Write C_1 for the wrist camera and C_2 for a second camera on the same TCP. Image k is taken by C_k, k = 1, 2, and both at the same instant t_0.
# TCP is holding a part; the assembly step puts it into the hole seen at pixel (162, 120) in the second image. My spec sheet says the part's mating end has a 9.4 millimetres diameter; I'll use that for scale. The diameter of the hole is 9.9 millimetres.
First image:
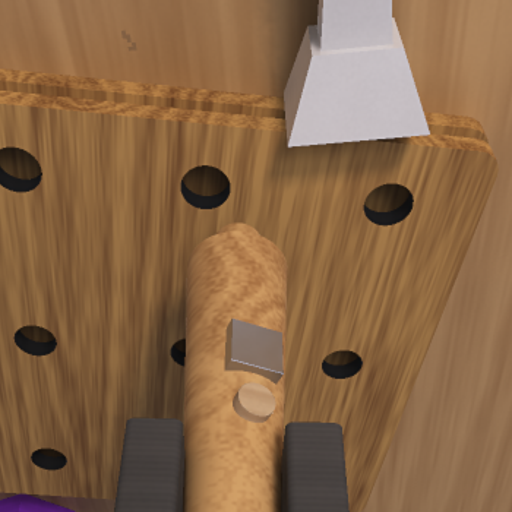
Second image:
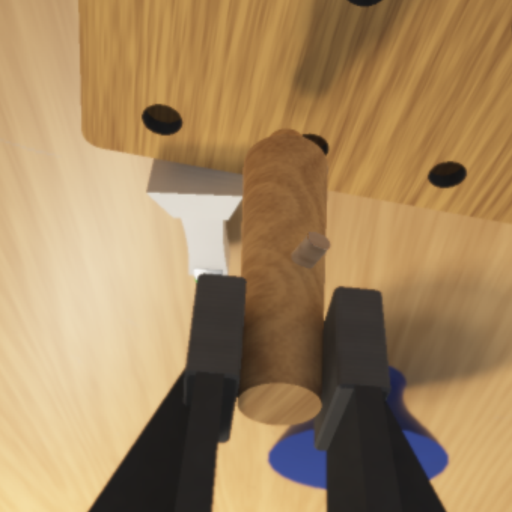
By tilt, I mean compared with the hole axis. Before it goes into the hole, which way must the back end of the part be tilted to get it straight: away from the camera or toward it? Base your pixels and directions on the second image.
The back end must be tilted 4° away from the camera.
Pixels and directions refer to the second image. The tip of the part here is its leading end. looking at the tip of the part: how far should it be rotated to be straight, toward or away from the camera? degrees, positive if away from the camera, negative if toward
-4°
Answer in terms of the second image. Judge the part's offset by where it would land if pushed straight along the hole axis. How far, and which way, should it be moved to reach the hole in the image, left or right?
29.8 mm left
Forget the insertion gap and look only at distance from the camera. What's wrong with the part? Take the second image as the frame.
Too close to the camera.
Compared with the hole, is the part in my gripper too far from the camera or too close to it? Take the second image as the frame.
It's too close to the camera.
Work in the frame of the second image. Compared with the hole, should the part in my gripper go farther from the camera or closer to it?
It should go farther from the camera.
